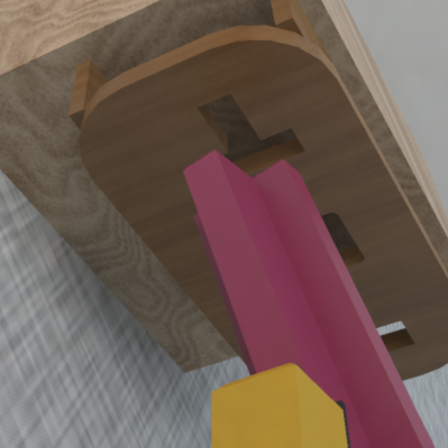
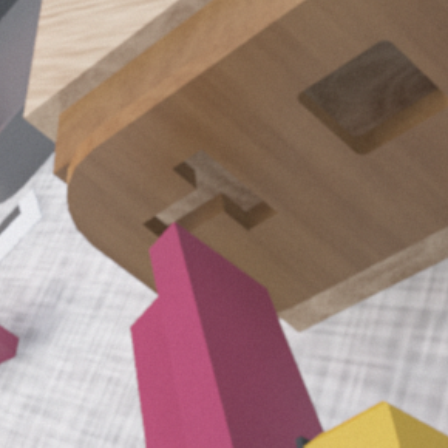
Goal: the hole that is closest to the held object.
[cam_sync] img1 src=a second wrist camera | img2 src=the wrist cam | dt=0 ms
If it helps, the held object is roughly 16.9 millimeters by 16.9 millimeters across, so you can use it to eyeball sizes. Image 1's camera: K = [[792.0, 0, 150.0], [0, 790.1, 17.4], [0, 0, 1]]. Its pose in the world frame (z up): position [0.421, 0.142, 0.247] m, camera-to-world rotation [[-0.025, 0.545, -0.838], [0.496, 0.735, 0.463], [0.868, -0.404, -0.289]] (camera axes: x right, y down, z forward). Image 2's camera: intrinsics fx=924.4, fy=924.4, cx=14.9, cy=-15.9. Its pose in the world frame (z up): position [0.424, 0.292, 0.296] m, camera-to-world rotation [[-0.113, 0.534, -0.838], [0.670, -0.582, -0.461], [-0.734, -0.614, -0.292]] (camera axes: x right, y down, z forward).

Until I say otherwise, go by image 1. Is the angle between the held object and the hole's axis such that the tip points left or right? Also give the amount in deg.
left, 15.1°

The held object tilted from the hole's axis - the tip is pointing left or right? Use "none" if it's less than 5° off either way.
left

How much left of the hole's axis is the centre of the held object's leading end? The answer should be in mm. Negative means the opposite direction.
+2

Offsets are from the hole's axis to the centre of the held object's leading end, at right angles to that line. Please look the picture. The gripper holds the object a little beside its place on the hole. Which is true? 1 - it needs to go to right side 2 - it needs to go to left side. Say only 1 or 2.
1

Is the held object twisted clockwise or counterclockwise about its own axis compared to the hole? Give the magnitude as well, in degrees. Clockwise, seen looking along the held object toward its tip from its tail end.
counterclockwise, 6.8°

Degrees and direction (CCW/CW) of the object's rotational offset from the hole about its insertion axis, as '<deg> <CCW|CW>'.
6.8 CCW

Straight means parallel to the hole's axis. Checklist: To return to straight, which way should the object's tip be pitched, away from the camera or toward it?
The tip should be pitched 11.6° away from the camera.

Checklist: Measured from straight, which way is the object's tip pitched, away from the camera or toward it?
The tip is pitched 11.6° toward the camera.

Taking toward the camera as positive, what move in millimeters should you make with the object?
-4 mm
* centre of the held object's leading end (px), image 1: (227, 178)
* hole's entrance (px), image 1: (237, 135)
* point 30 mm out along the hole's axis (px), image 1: (251, 283)
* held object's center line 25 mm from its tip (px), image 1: (290, 333)
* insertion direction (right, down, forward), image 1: [0.03, -0.55, 0.84]
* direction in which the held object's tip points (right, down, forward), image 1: [-0.26, -0.65, 0.71]
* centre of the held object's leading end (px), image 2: (182, 294)
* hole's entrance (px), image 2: (196, 209)
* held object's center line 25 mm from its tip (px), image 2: (210, 415)
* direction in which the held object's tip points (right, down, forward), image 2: [0.04, -0.24, 0.97]
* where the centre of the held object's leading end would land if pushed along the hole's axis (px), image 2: (178, 223)
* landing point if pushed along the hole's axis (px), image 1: (222, 120)

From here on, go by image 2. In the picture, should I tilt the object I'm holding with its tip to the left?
No

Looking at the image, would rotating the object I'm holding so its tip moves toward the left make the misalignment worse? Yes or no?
Yes
